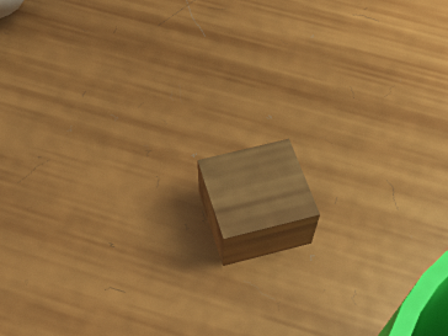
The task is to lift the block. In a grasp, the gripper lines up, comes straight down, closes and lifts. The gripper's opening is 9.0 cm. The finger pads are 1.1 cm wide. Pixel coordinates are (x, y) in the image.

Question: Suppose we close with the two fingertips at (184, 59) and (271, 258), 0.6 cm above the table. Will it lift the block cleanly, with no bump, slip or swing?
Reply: Yes.
